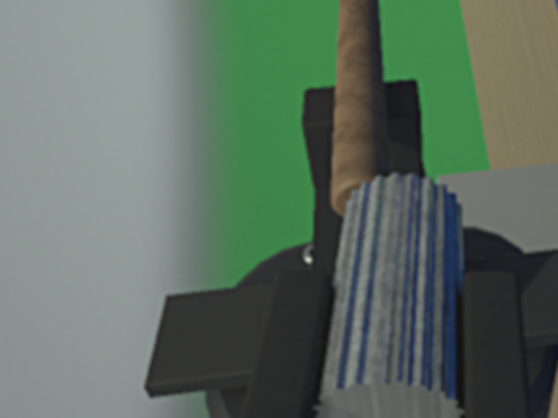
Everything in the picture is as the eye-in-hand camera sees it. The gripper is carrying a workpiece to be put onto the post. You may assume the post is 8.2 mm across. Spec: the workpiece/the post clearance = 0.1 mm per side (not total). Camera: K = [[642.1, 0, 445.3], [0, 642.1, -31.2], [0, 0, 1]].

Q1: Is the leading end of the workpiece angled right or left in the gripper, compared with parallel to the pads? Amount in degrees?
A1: 0 deg
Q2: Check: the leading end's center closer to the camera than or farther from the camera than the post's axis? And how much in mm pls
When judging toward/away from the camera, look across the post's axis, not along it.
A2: closer, 0.9 mm
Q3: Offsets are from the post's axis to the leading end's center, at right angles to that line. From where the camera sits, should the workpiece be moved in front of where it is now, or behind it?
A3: behind
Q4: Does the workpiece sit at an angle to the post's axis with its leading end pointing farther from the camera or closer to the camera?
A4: closer
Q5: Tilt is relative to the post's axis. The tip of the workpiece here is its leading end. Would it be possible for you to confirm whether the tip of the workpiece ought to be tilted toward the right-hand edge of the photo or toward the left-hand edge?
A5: It ought to be tilted toward the left-hand edge.
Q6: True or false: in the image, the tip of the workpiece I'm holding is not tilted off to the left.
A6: True
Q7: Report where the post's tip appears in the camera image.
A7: (361, 202)
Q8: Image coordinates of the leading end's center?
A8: (404, 211)
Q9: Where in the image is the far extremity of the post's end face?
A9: (362, 220)
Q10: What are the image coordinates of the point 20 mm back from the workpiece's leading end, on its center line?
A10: (392, 375)
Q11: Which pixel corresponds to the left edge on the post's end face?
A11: (335, 204)
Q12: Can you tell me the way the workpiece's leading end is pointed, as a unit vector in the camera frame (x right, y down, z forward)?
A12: [0.01, -0.55, 0.83]
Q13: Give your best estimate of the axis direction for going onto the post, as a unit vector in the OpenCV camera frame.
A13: [-0.12, -0.48, 0.87]
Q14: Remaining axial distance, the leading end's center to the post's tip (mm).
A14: 2.9 mm
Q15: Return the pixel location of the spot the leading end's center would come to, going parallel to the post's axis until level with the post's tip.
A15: (403, 193)
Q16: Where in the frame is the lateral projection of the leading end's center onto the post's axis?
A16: (361, 220)
